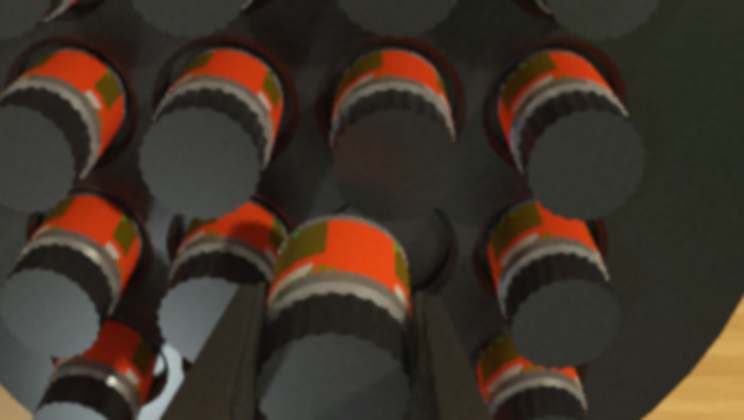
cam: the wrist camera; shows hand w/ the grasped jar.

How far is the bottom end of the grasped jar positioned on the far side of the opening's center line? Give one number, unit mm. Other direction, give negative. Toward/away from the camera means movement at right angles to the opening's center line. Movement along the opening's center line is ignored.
-20.3
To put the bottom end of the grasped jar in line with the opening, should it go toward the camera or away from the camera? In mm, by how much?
20.3 mm away
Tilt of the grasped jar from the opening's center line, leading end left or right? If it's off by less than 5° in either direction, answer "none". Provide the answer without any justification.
none
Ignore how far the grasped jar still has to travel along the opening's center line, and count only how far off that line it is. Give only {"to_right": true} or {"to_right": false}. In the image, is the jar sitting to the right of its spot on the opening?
{"to_right": false}
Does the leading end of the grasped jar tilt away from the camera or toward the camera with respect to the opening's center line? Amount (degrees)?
0°
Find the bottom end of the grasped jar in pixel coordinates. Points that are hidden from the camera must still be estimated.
[341, 267]
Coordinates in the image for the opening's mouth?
[388, 253]
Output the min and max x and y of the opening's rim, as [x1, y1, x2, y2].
[326, 198, 450, 304]
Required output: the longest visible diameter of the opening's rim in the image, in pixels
125
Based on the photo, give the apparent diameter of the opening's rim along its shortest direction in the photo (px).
106
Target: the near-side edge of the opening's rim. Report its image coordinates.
[389, 198]
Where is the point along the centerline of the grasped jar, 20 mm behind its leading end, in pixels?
[337, 324]
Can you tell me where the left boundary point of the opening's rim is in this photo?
[325, 252]
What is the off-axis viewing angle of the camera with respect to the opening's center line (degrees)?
31
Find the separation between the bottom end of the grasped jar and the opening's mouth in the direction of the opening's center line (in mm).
40.4
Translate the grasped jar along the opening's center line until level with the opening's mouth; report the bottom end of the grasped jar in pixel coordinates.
[347, 182]
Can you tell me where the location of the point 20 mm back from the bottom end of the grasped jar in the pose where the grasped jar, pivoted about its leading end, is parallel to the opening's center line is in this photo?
[337, 324]
